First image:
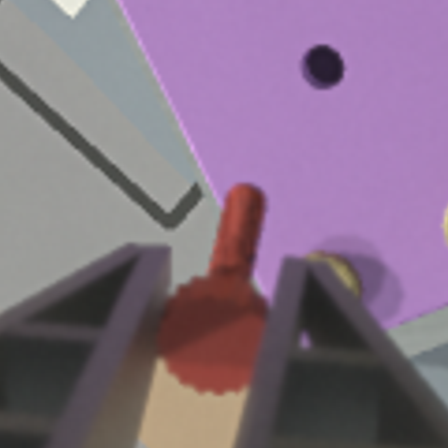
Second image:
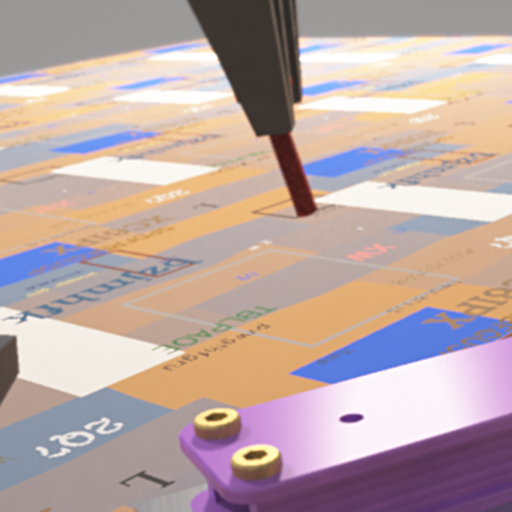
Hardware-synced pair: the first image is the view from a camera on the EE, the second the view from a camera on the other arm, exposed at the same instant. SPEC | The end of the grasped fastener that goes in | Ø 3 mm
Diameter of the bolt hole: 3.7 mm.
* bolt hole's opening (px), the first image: [322, 67]
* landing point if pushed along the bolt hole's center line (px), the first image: [346, 102]
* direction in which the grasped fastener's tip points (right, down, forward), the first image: [0.05, -0.56, 0.83]
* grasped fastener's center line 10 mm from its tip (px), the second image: [281, 139]

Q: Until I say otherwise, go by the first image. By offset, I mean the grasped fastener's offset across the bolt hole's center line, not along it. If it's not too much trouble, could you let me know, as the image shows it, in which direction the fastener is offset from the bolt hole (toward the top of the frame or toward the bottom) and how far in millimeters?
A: Toward the bottom of the frame, 2.8 mm
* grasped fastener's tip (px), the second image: [307, 212]
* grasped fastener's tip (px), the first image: [246, 200]

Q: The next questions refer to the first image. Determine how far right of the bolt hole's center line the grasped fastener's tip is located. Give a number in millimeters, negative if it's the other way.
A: 2.0
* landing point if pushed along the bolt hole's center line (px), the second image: [331, 425]
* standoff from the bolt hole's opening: 30.0 mm
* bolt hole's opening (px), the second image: [351, 418]

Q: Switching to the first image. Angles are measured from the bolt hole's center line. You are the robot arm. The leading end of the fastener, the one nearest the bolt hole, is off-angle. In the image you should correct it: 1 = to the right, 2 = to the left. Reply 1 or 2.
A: 1

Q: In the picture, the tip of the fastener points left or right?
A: left
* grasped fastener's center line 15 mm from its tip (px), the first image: [221, 313]
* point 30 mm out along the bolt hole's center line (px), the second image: [329, 207]

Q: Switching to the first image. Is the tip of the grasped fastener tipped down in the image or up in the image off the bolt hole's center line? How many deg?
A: up, 12°

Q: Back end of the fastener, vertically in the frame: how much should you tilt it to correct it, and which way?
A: 12°, up

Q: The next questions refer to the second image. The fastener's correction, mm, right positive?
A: 2.9 mm

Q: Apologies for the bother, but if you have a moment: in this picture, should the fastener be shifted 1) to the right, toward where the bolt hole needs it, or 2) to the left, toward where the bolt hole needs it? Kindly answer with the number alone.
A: 1
